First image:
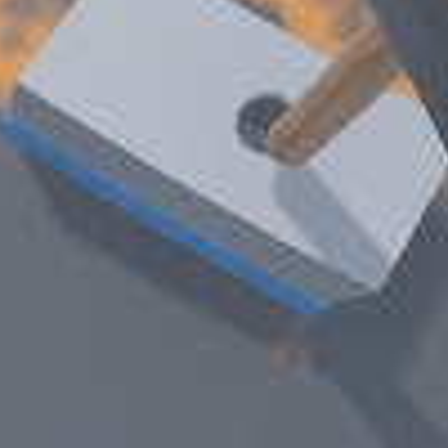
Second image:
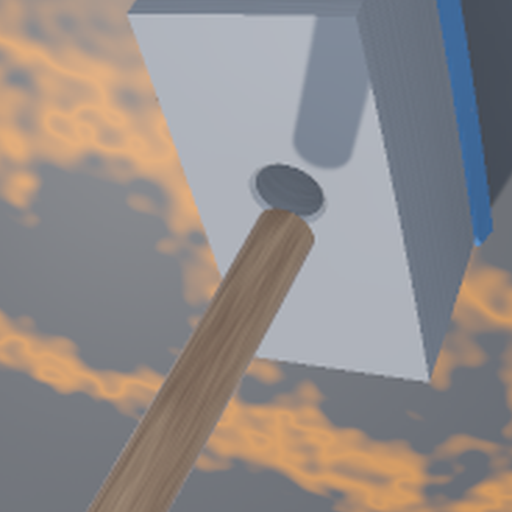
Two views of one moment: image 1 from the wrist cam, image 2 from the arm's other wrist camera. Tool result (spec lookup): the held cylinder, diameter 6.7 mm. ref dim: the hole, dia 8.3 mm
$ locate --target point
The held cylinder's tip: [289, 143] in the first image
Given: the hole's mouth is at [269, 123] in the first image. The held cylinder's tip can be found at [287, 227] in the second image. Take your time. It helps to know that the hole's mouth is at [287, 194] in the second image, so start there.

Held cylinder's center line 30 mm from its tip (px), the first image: [368, 66]
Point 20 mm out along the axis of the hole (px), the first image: [310, 90]
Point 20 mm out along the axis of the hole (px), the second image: [226, 327]
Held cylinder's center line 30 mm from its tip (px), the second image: [162, 452]
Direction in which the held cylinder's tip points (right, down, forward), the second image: [0.49, -0.72, 0.49]
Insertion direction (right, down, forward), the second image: [0.43, -0.71, 0.55]
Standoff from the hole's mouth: 7.8 mm
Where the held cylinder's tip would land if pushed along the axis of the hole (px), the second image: [309, 178]
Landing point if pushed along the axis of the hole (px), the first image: [274, 154]
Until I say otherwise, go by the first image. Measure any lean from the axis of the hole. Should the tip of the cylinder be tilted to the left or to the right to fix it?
The tip should be tilted to the right.
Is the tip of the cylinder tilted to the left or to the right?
The tip is tilted to the left.
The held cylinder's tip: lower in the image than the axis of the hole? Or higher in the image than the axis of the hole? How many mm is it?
Lower, 4.4 mm
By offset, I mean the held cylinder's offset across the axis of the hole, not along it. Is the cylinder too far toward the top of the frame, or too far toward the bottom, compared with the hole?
Too far toward the bottom
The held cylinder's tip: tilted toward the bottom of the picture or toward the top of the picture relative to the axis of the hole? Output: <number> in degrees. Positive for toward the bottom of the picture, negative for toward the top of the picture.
5
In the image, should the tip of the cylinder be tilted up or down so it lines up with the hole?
up
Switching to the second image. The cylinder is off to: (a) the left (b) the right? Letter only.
b
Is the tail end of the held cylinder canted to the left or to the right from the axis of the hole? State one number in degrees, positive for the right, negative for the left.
-4
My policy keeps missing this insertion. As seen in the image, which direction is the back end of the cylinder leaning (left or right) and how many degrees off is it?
Left, 4 degrees
